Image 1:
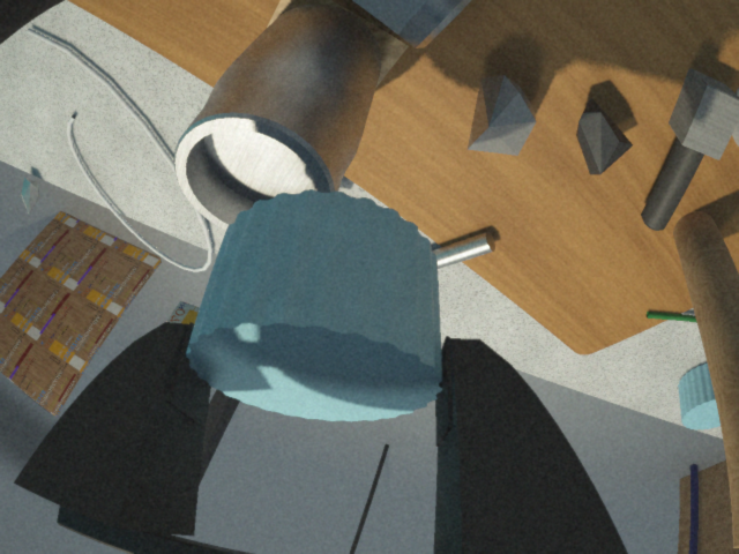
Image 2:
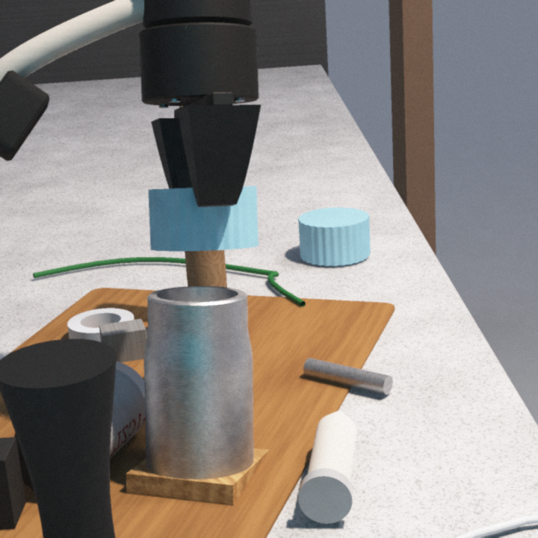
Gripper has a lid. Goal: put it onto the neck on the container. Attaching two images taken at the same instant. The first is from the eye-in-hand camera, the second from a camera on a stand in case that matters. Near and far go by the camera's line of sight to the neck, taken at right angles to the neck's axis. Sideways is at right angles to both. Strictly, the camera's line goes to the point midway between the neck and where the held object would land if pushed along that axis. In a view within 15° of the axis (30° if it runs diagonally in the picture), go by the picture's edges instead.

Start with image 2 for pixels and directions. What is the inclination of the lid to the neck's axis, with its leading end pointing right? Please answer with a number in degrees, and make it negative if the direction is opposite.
1

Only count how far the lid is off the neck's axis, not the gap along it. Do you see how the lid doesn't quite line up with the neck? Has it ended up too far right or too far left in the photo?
It's ended up too far right.

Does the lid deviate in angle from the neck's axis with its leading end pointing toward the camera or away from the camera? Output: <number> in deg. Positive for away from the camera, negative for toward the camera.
-5

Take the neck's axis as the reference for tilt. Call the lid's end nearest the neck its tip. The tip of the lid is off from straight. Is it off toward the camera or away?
toward

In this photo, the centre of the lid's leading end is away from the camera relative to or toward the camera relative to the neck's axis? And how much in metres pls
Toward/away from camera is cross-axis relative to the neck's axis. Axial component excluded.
0.0264 m away

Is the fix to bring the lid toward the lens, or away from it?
Toward the lens, 26.4 mm.
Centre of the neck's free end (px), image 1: (249, 188)
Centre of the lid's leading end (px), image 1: (328, 271)
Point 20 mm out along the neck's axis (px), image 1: (223, 243)
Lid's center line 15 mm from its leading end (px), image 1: (320, 324)
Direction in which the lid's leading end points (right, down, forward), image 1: [0.06, -0.81, 0.59]
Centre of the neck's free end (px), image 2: (197, 294)
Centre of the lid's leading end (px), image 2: (204, 247)
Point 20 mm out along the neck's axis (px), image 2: (196, 252)
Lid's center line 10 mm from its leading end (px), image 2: (203, 227)
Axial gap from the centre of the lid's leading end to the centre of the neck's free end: 0.0187 m
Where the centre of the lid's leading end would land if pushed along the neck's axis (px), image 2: (205, 284)
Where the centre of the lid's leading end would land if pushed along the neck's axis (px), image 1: (341, 217)

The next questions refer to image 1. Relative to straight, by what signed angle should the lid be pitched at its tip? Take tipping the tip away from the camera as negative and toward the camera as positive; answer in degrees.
+2°

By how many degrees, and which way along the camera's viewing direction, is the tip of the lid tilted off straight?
2° away from the camera

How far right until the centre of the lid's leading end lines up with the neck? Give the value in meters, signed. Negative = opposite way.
-0.0267
